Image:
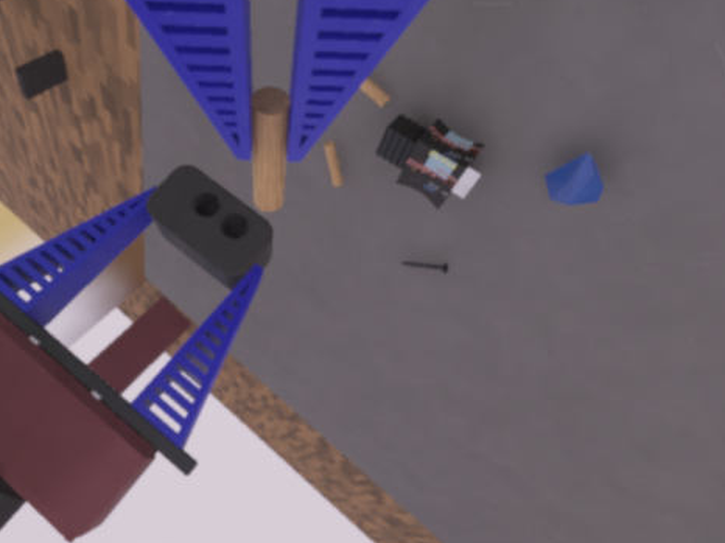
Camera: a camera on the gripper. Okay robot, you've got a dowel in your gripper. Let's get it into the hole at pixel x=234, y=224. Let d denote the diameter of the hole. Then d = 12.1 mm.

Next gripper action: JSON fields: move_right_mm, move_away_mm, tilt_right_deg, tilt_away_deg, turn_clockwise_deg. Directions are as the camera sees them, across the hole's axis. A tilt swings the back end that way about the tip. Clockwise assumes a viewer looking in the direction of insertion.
{"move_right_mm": -15.0, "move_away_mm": 1.7, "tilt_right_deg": -1, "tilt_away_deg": -11, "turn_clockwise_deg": 0}
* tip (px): (268, 199)
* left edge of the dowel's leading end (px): (254, 200)
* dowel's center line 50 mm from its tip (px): (270, 102)
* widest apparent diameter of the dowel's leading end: 30 px
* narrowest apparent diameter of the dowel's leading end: 24 px
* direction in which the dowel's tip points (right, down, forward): [-0.02, 0.46, 0.89]
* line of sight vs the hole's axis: 21 degrees
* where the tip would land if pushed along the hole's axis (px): (267, 226)
